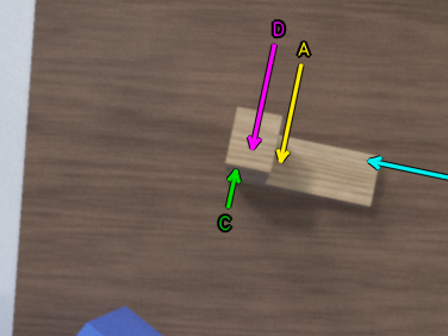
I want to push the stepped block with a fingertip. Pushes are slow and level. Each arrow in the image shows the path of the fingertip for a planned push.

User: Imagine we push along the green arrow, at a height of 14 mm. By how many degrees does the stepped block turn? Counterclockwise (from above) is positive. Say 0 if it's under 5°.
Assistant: -9
